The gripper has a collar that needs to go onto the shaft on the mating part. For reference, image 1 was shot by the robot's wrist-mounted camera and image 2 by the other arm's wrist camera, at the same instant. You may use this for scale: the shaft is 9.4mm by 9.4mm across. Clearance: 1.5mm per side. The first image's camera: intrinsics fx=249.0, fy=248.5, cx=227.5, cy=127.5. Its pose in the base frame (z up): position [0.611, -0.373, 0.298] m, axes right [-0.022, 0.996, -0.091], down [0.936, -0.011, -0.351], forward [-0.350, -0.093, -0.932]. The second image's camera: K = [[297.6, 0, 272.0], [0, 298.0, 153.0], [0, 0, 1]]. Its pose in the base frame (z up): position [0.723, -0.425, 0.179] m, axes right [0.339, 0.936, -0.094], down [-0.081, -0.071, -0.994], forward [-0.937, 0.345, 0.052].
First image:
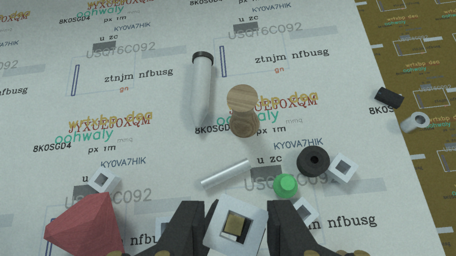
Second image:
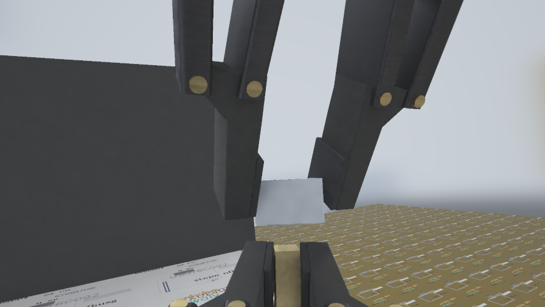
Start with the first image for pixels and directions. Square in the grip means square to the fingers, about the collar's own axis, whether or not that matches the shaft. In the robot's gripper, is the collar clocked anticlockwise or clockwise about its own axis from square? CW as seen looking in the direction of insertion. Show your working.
Across its leading end, its midline runs from [214, 218] to [258, 237]
Square in the fingers, that would run from [212, 227] to [259, 227]
So it's rolled about 22° clockwise
Answer: clockwise

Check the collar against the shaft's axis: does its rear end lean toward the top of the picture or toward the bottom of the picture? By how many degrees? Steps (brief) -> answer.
Leading end at [236, 227]
10 mm back along its center line: [236, 227]
If it were straight, that would be at [236, 228]
The difference has a component of 0.8 px toward the top of the picture
At about 2.22 px/mm, that's 0.8 / 2.22 = 0.4 mm
Its rear end leans asin(0.4 / 10) = 2° that way, so its leading end points toward the bottom of the picture
Answer: up, 2 deg

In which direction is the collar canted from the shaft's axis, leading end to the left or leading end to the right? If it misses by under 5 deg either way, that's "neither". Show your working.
Leading end at [236, 227]
10 mm back along its center line: [236, 227]
If it were straight, that would be at [236, 228]
The difference has a component of 0.1 px to the left
At about 2.07 px/mm, that's 0.1 / 2.07 = 0.0 mm
Its rear end leans asin(0.0 / 10) = 0° that way
Answer: neither

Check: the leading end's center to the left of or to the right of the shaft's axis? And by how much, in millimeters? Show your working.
Leading end at [236, 227], shaft at [234, 224]
Gap along the axis ≈ 10.8 mm
Pushed straight on, it lands at [236, 226]
Its miss has a component of 1.8 px to the right
Scale that way ≈ 1.78 px/mm
Offset = 1.8 / 1.78 = 1.0 mm
Answer: right, 1.0 mm

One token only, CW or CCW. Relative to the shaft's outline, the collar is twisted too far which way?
CW

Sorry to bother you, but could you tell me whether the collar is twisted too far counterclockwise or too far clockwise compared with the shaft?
Clockwise

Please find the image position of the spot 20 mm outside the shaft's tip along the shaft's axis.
[234, 226]

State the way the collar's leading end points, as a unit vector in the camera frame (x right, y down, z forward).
[0.03, 0.36, 0.93]

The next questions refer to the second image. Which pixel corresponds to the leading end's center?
[288, 220]

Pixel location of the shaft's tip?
[286, 247]

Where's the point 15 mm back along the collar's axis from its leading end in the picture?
[286, 181]

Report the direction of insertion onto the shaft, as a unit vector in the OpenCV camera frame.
[0.02, 1.00, -0.05]

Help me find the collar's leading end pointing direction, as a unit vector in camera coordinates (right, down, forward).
[0.04, 1.00, -0.08]

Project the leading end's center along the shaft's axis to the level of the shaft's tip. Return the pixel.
[289, 248]
